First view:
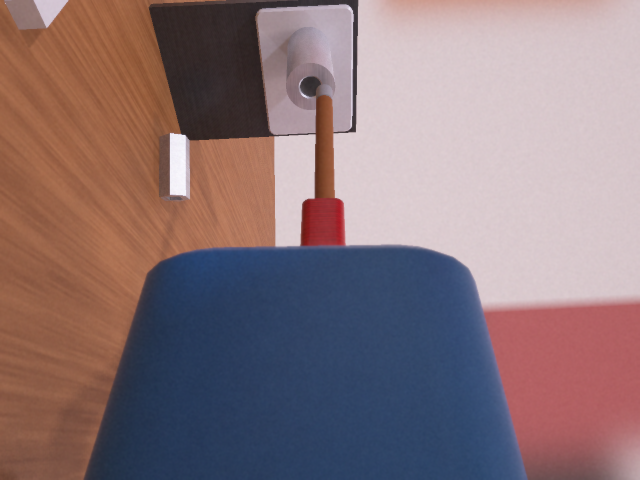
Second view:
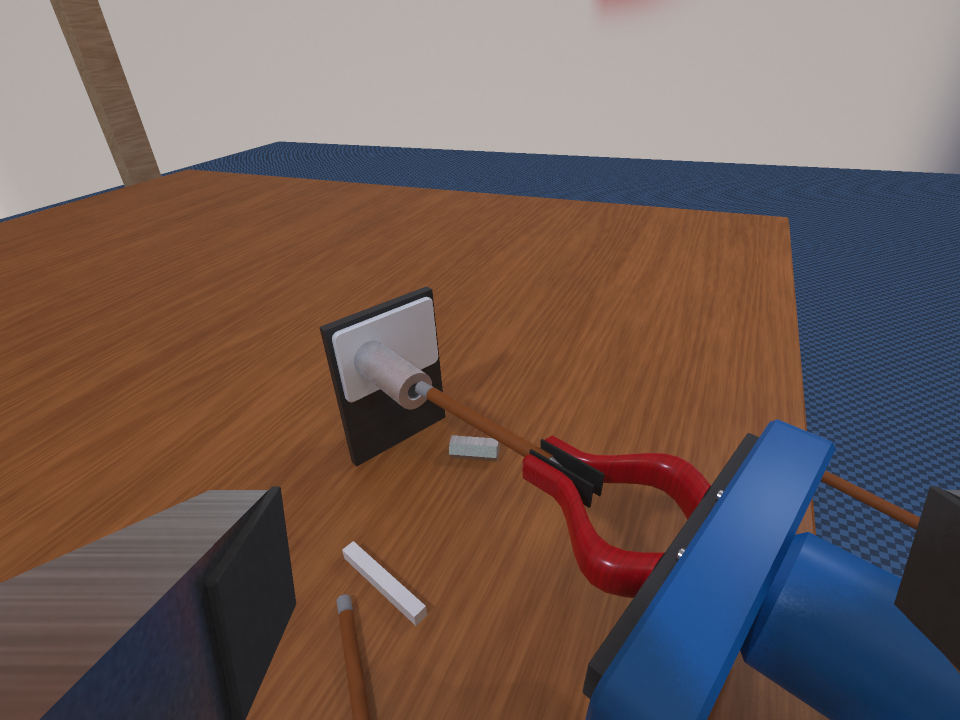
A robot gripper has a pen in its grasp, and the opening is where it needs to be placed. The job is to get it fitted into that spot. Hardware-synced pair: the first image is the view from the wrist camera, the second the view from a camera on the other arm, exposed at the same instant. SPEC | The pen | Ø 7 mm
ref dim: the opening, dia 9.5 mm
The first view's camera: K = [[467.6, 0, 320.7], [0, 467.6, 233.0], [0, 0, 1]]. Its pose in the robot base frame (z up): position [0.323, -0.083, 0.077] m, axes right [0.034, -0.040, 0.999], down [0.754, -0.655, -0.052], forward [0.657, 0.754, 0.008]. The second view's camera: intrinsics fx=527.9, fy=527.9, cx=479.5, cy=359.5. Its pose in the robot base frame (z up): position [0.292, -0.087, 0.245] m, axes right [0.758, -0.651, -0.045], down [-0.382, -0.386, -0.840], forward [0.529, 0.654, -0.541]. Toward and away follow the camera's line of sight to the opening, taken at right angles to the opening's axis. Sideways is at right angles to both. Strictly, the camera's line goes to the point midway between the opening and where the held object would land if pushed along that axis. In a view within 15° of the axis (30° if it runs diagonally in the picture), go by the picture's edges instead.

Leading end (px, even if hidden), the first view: (324, 90)
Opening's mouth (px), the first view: (310, 87)
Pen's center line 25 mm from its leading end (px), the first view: (324, 124)
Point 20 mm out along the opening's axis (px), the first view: (311, 107)
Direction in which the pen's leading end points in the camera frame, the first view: [0.00, -0.75, 0.66]
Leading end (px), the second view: (418, 386)
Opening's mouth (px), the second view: (415, 391)
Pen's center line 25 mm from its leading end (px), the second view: (452, 406)
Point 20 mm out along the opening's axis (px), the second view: (437, 407)
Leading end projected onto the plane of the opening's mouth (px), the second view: (414, 382)
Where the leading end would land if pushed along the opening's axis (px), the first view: (323, 85)

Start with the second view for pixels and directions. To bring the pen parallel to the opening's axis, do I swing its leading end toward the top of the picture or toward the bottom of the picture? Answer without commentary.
Up

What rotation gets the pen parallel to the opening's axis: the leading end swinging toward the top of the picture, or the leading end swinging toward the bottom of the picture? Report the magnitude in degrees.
Up, 5°

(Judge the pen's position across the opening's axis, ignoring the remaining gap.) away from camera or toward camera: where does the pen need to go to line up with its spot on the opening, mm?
away from camera, 4.9 mm

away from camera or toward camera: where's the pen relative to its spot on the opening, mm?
toward camera, 4.9 mm

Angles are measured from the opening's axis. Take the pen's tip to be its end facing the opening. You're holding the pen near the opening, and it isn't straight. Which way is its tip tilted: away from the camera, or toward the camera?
toward
